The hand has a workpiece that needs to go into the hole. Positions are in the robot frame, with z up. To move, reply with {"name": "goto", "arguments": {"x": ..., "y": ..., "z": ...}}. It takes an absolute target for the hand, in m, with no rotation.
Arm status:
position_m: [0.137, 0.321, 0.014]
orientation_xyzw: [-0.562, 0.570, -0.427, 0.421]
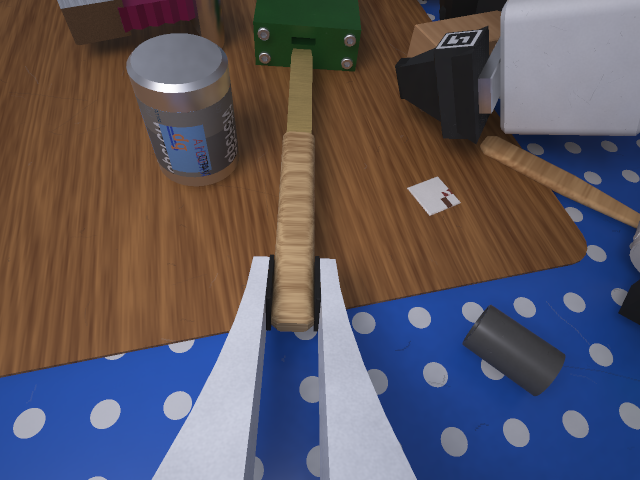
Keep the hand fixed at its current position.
{"name": "goto", "arguments": {"x": 0.137, "y": 0.321, "z": 0.014}}
